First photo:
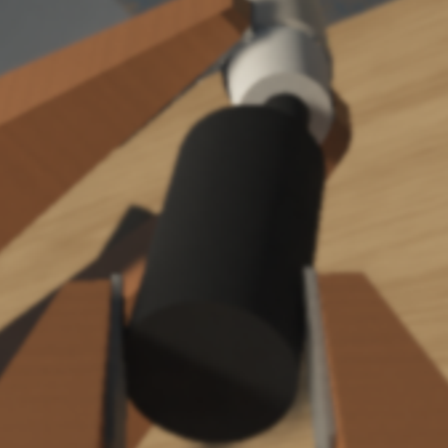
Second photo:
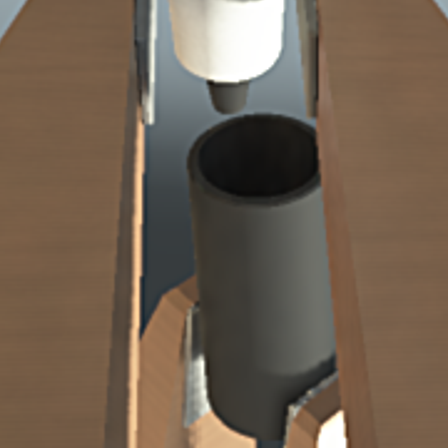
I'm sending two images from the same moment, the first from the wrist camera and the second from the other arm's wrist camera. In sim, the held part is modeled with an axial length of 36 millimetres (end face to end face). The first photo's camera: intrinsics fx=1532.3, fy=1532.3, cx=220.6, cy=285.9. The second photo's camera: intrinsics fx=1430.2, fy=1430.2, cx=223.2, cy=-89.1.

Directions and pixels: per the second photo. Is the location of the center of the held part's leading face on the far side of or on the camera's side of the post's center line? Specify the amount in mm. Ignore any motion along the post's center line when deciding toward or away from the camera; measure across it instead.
Camera's side, 3.0 mm

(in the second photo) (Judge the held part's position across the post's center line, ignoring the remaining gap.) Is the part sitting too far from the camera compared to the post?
No

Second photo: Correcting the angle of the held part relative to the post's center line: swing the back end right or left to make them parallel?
Left

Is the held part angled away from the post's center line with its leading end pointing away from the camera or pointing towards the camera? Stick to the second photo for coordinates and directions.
Away

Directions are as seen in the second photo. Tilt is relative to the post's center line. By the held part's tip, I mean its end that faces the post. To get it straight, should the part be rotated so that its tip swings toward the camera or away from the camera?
Toward the camera

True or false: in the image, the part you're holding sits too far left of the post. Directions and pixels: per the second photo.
False

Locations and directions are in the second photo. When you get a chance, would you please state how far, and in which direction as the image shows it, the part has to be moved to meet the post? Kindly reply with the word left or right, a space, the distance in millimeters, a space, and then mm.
left 3.3 mm
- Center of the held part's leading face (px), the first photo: [251, 168]
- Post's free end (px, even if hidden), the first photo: [288, 149]
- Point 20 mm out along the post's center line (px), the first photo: [300, 232]
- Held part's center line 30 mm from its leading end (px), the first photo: [216, 333]
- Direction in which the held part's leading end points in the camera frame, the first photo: [0.12, -0.57, 0.81]
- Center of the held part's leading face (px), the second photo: [259, 156]
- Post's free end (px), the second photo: [228, 102]
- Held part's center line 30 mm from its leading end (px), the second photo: [270, 350]
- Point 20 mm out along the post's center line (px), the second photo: [232, 217]
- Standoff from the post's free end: 5.8 mm
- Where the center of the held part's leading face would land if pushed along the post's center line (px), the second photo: [259, 121]
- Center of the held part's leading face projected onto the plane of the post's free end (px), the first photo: [249, 146]

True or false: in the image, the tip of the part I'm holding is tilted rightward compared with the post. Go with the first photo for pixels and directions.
True

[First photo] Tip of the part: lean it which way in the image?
Left
